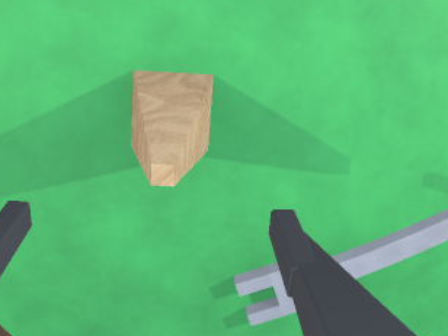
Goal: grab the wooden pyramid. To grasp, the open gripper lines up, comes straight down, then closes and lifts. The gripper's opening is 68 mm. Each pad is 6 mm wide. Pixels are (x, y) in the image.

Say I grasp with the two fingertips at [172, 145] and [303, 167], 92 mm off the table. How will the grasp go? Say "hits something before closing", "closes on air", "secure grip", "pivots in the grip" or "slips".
hits something before closing
